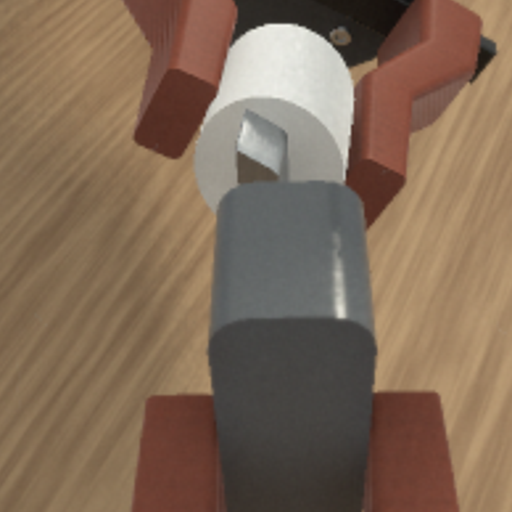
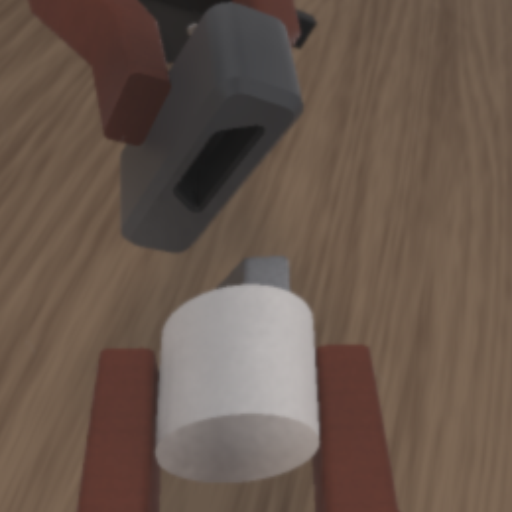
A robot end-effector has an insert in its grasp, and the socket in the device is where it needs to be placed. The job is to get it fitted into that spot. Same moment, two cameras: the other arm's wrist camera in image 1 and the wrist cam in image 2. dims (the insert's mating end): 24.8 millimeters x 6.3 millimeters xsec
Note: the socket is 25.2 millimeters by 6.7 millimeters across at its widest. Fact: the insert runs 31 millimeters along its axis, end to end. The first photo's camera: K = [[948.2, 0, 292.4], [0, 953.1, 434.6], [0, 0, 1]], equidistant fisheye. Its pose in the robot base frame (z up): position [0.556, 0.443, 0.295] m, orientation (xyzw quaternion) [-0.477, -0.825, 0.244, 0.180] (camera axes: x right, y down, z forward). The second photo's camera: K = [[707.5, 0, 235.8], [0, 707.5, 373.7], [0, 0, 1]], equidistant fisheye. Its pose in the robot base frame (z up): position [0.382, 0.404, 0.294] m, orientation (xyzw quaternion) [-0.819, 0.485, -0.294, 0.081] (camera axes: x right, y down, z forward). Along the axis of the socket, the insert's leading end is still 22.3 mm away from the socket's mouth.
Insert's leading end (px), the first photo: (260, 214)
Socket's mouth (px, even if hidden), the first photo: (296, 300)
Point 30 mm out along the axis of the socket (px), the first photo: (293, 159)
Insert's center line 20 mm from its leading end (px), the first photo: (277, 133)
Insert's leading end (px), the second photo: (236, 287)
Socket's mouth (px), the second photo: (211, 168)
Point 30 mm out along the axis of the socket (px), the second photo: (226, 310)
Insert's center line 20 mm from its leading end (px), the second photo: (235, 389)
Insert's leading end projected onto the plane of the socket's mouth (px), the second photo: (225, 188)
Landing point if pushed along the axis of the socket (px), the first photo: (258, 323)
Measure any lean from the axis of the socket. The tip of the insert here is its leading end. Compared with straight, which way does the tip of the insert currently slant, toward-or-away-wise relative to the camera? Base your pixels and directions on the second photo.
Away from the camera
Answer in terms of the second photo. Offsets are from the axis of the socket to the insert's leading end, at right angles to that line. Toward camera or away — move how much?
6 mm toward the camera.
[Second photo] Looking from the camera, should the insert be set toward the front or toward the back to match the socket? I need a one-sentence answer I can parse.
It should be set toward the front.
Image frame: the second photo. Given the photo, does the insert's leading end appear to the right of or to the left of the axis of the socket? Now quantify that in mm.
2 mm right
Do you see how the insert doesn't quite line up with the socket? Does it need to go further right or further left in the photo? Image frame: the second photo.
It needs to go further left.
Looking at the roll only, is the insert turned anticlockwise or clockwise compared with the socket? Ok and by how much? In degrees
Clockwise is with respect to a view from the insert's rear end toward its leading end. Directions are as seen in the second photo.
1° clockwise
